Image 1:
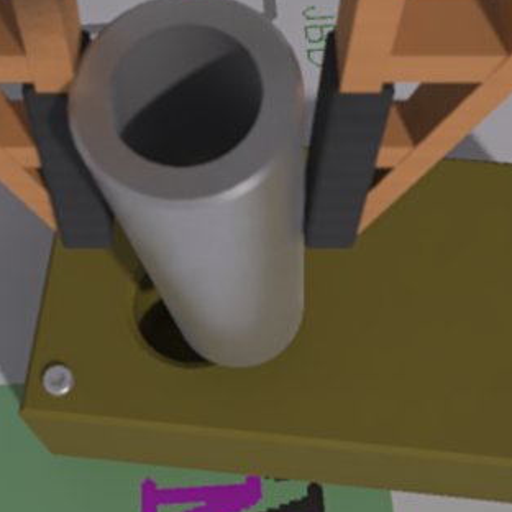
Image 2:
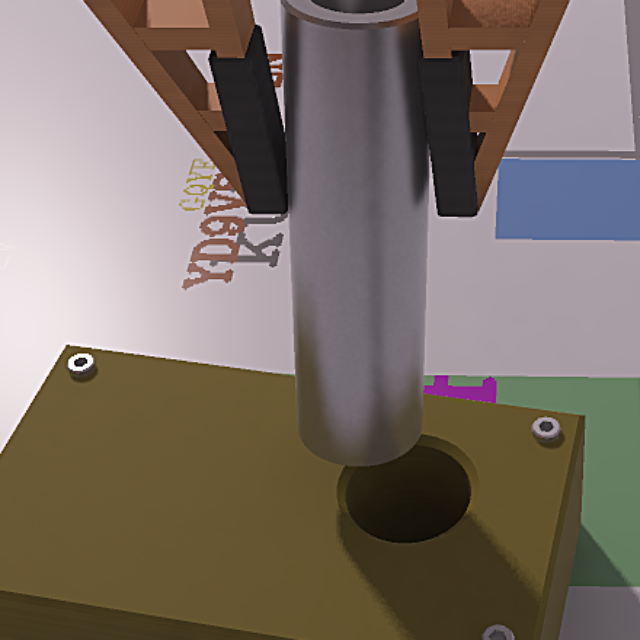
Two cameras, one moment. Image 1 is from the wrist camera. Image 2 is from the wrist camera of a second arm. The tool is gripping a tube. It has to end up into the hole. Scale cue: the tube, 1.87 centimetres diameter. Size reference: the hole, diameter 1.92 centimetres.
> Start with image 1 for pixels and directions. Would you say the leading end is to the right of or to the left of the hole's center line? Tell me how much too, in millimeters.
6.9 mm right
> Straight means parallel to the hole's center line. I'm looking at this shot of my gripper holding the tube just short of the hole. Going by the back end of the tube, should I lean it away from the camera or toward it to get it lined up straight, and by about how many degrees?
Away from the camera, 7°
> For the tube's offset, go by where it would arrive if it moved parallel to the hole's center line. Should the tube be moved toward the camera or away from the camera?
away from the camera
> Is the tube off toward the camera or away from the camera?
toward the camera
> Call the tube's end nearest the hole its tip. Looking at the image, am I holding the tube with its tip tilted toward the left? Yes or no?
No
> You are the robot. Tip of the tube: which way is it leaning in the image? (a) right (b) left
a
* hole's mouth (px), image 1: (193, 301)
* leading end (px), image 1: (239, 303)
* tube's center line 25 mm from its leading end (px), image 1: (226, 254)
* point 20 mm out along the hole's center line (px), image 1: (185, 249)
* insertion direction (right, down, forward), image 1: [0.04, 0.42, 0.91]
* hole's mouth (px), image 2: (408, 487)
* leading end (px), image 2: (360, 423)
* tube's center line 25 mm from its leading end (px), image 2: (359, 288)
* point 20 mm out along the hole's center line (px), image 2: (400, 396)
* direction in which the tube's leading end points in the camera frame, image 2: [-0.05, 0.81, 0.58]
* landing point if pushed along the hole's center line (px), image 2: (365, 464)
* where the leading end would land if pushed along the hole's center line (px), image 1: (239, 325)
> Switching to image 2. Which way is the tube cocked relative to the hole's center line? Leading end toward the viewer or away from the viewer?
toward
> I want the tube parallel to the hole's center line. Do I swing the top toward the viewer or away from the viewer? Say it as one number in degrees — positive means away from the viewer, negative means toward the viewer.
-6
